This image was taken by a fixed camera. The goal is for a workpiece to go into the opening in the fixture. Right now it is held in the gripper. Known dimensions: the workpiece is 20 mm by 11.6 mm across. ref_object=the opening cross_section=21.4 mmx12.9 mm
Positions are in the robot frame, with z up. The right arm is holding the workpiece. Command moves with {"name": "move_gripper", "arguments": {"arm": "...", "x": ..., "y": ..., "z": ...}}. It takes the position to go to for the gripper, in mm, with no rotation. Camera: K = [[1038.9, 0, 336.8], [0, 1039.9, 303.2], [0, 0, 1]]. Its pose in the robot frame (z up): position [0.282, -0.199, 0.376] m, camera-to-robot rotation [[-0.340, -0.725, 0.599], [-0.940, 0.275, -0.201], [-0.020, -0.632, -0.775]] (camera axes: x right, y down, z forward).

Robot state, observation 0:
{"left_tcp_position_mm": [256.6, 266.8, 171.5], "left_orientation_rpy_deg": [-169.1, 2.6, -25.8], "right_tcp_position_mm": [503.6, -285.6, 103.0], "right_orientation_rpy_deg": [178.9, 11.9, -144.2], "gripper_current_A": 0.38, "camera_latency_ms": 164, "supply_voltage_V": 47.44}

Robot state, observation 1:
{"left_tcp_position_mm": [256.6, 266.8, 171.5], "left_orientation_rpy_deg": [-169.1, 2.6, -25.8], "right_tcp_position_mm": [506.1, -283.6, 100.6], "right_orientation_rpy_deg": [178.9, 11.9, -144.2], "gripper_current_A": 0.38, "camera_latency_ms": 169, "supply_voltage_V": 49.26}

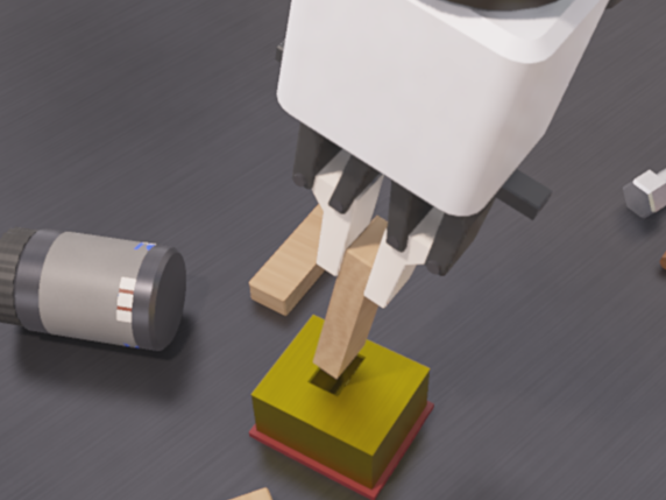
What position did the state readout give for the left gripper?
[256.6, 266.8, 171.5]
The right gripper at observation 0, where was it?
[503.6, -285.6, 103.0]
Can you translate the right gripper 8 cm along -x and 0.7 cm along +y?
{"name": "move_gripper", "arguments": {"arm": "right", "x": 426.1, "y": -276.6, "z": 100.6}}
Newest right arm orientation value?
[178.9, 11.9, -144.2]
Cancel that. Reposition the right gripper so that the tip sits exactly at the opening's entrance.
{"name": "move_gripper", "arguments": {"arm": "right", "x": 505.6, "y": -282.5, "z": 91.4}}
